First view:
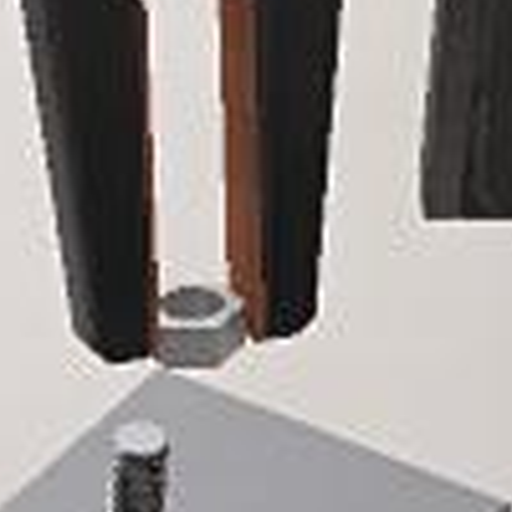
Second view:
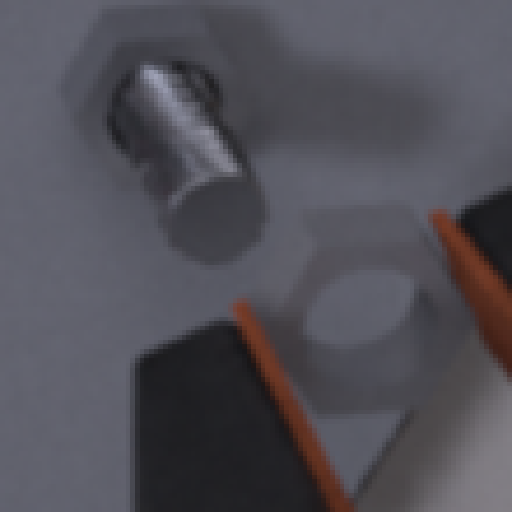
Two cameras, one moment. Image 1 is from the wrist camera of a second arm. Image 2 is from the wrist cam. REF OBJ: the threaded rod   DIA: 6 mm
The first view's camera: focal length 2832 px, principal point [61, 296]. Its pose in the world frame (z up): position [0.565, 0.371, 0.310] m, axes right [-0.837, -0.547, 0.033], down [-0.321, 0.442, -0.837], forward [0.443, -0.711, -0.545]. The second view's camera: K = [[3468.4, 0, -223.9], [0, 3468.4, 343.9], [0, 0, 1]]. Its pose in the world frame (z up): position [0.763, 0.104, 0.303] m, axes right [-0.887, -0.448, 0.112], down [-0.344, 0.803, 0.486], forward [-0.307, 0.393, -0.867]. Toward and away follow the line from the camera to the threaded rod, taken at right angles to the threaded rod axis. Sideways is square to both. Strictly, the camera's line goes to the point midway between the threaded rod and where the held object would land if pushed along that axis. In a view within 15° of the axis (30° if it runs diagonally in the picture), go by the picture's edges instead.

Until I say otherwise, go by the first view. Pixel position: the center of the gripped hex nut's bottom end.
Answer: [191, 346]

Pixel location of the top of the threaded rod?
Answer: [140, 437]

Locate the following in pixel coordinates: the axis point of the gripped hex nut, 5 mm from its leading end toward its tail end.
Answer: [191, 304]

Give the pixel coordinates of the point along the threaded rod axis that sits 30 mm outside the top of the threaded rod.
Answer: [155, 190]

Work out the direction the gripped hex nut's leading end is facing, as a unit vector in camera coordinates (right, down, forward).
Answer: [0.03, 0.87, 0.49]

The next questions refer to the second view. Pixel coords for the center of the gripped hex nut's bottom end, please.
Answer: [350, 287]

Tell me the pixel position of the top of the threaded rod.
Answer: [217, 220]

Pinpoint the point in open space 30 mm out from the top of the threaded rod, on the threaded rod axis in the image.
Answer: [357, 507]

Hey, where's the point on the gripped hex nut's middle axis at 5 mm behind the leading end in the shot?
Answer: [369, 329]

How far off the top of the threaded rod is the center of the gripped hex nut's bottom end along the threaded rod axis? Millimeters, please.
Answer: 11.0 mm

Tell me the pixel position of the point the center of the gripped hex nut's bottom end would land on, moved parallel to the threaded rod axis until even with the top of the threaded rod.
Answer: [299, 193]

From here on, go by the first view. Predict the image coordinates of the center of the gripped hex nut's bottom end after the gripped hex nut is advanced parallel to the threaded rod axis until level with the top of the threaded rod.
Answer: [185, 433]

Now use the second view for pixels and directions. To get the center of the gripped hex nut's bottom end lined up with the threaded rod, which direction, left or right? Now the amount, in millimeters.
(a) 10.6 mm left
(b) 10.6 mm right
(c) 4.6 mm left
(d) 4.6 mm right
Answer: c

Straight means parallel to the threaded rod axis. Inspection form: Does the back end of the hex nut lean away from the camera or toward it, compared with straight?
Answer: The back end leans 5° toward the camera.

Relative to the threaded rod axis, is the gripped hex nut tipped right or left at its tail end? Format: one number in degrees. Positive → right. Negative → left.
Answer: -2

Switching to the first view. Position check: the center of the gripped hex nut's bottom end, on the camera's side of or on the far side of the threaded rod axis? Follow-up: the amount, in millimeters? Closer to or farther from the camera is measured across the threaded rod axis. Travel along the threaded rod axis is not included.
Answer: Far side, 1.2 mm

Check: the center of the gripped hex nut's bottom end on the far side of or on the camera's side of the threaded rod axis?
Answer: Far side
